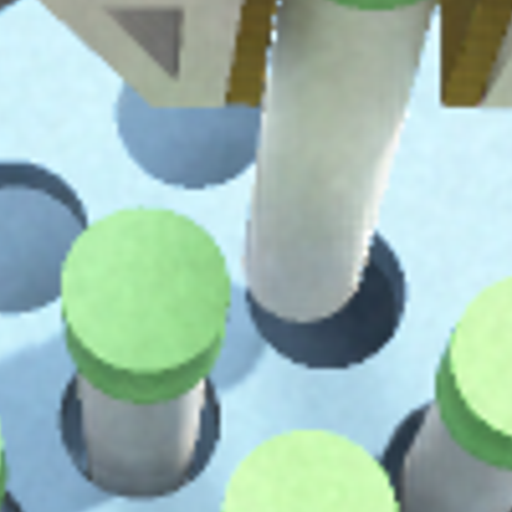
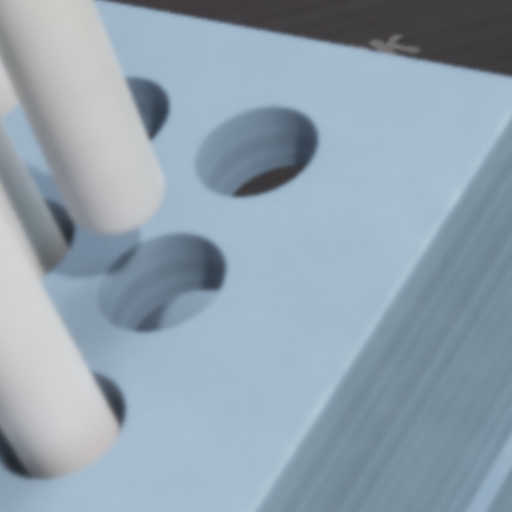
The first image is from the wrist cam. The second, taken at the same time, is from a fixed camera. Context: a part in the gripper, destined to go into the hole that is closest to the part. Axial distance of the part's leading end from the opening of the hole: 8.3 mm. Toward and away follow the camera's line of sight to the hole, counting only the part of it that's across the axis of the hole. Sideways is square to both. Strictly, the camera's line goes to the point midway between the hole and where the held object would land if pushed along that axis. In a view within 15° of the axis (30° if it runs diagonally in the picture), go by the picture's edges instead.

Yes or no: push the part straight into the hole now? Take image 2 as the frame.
No. Tilt the part's back end 3° left, pivoting on its tip. Move the part 2 mm toward the camera. Then push it straight in.
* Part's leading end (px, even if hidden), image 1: (300, 267)
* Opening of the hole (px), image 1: (326, 291)
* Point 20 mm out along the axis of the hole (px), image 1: (344, 224)
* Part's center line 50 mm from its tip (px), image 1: (351, 24)
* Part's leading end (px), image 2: (119, 203)
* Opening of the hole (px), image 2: (162, 281)
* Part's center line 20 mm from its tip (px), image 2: (44, 24)
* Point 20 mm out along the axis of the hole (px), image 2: (82, 119)
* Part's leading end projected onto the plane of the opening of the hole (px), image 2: (150, 267)
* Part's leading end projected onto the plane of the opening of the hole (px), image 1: (294, 293)
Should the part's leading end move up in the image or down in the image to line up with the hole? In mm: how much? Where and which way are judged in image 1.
0 mm
